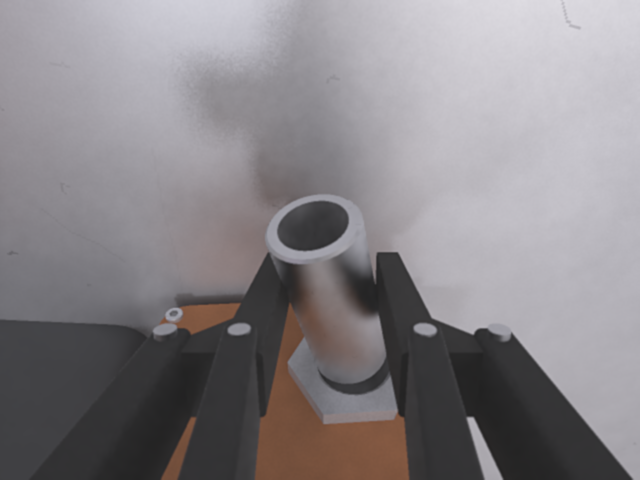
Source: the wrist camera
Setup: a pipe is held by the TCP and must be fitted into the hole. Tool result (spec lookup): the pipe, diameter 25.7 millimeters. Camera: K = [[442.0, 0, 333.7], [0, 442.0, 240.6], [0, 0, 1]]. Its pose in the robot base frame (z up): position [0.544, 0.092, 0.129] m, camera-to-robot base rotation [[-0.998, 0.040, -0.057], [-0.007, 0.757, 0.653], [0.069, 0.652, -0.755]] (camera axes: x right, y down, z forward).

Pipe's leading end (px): (350, 349)
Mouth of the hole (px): (353, 358)
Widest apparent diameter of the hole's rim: 74 px
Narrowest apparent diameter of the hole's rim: 63 px
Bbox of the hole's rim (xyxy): [316, 329, 390, 392]
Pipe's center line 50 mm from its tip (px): (320, 250)
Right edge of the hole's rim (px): (390, 361)
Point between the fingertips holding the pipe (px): (332, 275)
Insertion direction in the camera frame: [-0.01, 0.76, 0.65]
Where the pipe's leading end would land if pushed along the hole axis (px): (349, 355)
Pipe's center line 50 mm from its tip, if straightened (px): (355, 240)
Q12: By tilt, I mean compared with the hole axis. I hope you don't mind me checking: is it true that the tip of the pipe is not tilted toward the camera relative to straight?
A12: Yes
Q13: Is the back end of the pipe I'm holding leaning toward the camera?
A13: Yes.
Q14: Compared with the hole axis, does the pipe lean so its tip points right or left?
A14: Right
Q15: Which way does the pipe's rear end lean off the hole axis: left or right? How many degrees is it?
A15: Left, 11 degrees
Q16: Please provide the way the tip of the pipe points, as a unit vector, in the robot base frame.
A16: [-0.19, 0.98, -0.05]
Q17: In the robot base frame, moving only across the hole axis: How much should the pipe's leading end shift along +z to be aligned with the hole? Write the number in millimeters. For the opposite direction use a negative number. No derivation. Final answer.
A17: +1.3
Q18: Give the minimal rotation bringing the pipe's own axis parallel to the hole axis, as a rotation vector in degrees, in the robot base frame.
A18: [3, 0, -11]
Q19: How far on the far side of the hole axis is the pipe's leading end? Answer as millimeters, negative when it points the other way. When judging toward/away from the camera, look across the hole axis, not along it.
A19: +1.1
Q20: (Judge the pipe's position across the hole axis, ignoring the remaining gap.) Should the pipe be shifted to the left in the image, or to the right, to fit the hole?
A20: It should be shifted to the right.
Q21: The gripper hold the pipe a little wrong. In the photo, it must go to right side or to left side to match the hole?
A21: Right side
